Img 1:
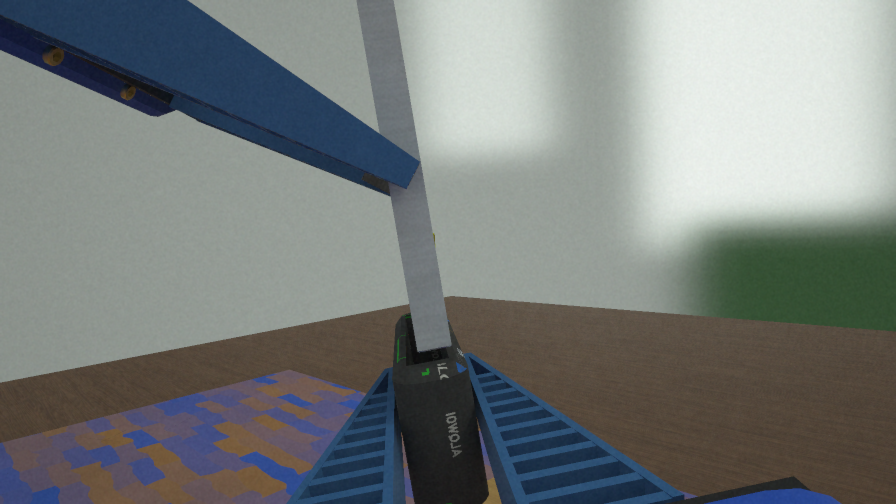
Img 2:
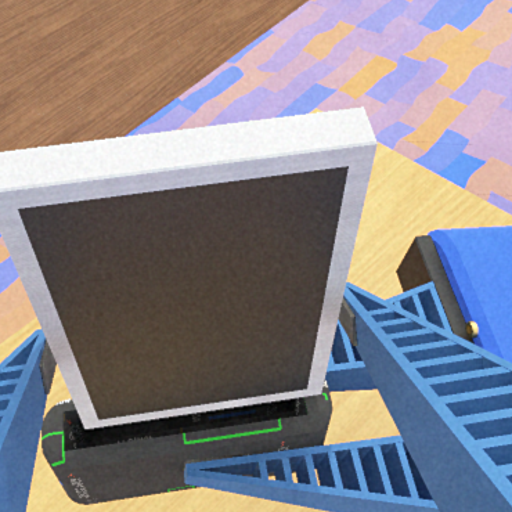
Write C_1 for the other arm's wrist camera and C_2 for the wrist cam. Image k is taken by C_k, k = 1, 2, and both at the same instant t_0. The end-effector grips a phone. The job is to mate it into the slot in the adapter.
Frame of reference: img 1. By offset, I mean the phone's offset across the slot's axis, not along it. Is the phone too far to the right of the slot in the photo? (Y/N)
Y

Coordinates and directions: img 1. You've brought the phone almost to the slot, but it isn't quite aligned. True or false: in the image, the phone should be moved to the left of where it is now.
True

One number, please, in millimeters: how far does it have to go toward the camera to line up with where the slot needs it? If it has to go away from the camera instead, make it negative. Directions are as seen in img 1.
-5.0 mm

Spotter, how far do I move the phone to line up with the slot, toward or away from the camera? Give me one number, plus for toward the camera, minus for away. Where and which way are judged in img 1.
-5.0 mm

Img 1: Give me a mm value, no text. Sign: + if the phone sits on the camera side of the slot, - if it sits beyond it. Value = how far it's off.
5.0
